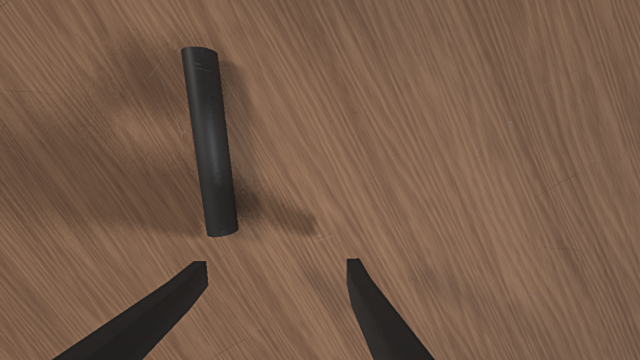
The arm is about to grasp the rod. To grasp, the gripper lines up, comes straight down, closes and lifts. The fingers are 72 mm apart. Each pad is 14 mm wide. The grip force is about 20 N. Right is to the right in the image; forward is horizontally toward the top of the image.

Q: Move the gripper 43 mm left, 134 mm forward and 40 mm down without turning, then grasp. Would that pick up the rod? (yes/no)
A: no

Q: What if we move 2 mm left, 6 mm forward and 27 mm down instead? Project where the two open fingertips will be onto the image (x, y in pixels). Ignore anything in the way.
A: (223, 242) and (337, 240)

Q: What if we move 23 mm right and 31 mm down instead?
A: (264, 247) and (374, 245)

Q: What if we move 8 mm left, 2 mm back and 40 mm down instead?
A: (222, 244) and (327, 243)

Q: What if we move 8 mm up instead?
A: (199, 282) and (348, 280)
